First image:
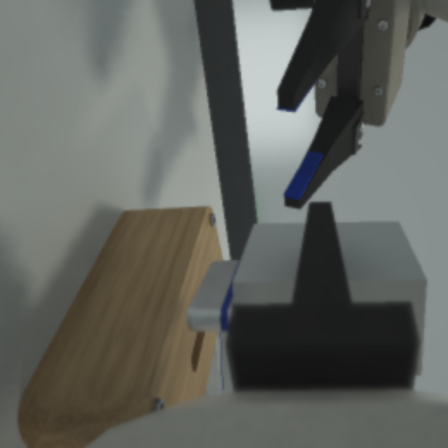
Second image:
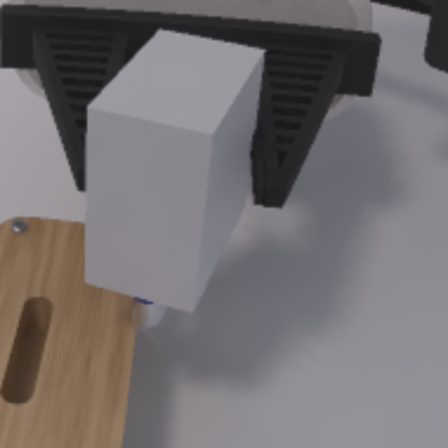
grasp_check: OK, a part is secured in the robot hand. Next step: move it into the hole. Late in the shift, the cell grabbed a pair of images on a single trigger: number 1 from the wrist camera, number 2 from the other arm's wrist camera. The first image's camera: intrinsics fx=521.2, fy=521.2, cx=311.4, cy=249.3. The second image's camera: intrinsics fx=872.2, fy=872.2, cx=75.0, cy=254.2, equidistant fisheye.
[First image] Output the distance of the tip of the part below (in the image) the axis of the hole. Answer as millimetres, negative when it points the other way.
-8.6
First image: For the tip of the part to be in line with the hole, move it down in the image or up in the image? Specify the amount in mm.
down, 8.6 mm
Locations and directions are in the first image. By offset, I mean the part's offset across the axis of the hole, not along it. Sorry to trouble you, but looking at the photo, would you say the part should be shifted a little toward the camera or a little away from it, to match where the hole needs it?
away
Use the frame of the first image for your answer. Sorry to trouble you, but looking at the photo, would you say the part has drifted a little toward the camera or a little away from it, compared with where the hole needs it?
toward
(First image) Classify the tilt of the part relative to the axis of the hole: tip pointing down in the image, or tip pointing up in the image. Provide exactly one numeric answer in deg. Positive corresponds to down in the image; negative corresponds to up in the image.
-2
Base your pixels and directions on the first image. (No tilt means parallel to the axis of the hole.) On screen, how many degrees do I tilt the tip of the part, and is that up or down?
2°, down
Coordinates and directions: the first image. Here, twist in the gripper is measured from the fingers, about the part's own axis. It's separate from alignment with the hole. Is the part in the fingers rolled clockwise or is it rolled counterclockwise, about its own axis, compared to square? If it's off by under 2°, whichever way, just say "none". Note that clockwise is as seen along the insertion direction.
clockwise
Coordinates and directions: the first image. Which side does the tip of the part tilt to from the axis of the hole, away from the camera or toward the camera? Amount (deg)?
toward, 2°
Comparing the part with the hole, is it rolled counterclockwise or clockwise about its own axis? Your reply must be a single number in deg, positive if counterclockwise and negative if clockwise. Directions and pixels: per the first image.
-16
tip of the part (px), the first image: [202, 292]
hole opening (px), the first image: [202, 325]
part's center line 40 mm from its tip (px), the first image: [370, 290]
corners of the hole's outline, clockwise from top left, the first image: [209, 282], [213, 297], [195, 376], [190, 360]
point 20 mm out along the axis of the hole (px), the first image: [270, 323]
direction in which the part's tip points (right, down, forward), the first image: [-1.00, 0.02, 0.02]
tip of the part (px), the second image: [166, 284]
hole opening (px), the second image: [28, 347]
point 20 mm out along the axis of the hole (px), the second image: [29, 271]
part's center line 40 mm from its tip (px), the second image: [180, 119]
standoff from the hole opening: 7.8 mm
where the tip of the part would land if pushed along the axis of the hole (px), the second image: [162, 311]
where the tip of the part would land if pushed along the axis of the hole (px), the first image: [170, 294]
